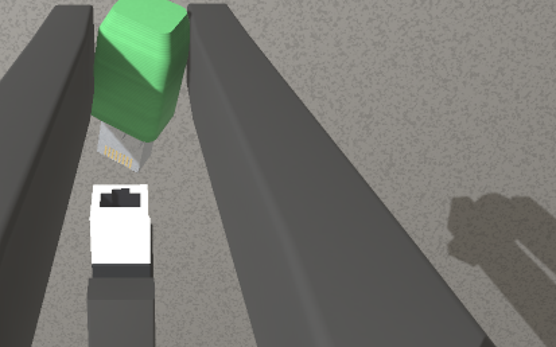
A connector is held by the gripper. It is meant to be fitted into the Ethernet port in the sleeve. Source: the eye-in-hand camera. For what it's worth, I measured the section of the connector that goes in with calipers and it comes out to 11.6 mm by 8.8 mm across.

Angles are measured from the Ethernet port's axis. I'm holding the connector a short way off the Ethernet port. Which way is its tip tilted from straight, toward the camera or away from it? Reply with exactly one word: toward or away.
away
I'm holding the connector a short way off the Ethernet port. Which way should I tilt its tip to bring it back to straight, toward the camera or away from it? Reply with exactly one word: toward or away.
toward
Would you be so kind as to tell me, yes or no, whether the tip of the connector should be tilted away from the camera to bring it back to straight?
No
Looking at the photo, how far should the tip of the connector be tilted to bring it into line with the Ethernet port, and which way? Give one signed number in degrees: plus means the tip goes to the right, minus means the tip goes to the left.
7.5°
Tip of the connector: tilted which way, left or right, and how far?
7.5° to the left
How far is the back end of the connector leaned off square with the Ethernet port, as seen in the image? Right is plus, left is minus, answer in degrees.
7.5°
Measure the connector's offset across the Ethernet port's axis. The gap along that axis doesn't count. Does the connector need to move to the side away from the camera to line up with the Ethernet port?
Yes
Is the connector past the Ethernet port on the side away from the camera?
No
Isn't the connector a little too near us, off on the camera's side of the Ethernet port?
Yes
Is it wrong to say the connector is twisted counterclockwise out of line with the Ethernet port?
Yes
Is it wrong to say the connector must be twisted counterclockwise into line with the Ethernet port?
No
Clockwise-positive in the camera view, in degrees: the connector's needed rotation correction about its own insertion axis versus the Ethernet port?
-27.5°
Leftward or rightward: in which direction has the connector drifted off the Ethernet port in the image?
Rightward
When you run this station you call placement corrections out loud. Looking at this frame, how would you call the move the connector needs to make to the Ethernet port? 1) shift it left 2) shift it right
1
